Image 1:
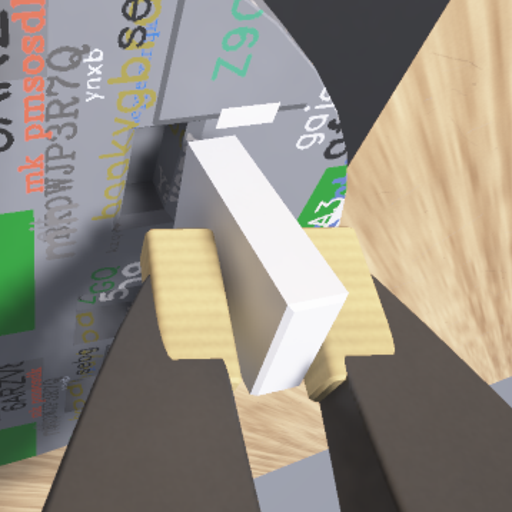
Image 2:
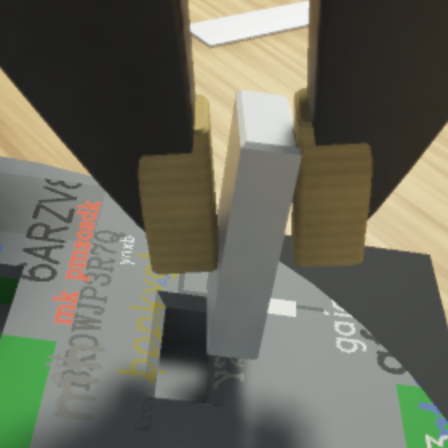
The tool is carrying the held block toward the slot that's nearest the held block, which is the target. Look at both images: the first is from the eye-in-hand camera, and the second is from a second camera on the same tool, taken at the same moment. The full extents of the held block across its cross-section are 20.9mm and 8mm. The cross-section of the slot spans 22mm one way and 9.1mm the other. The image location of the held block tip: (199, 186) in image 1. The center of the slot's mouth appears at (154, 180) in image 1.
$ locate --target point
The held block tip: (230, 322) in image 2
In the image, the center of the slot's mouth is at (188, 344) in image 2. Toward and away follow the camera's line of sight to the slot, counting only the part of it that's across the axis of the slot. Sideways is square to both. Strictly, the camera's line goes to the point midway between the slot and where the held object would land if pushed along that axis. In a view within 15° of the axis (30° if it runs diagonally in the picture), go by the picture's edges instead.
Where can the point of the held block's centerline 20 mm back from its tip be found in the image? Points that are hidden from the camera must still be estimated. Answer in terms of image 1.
(249, 270)

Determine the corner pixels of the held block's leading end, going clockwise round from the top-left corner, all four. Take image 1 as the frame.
(189, 142), (228, 137), (208, 224), (175, 230)

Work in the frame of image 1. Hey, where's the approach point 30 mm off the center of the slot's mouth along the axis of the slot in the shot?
(216, 327)

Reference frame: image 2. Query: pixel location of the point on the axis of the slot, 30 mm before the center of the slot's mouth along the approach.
(212, 193)

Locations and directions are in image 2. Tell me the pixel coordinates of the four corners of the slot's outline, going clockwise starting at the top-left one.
(166, 298), (216, 305), (212, 395), (155, 388)

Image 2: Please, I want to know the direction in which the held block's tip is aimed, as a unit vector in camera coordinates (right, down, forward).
[-0.13, 0.76, 0.63]

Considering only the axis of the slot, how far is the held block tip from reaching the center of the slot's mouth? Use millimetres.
4 mm

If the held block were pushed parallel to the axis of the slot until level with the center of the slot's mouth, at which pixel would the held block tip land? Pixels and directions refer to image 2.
(226, 341)

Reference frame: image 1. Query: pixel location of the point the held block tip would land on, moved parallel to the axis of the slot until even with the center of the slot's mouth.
(191, 168)

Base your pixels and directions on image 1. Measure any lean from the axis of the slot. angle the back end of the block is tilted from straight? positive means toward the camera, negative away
+7°

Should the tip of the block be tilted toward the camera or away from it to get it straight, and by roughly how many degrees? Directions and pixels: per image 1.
Toward the camera, 7°

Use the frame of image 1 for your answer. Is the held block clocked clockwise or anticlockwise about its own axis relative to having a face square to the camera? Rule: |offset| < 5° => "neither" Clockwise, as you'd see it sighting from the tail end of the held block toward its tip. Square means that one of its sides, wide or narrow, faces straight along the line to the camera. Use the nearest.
Clockwise

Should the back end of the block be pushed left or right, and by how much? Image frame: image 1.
Left, 3°

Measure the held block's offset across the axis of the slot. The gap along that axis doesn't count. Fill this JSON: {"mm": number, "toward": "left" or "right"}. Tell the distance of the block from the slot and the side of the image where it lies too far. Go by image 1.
{"mm": 7, "toward": "right"}

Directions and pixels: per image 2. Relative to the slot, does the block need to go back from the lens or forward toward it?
Forward toward the lens, 2 mm.

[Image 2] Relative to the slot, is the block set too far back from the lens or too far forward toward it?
Too far back from the lens, 2 mm.

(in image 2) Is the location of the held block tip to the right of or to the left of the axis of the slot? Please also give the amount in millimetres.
6 mm right

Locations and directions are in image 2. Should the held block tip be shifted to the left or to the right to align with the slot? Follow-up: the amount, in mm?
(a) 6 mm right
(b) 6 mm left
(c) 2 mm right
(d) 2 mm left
b
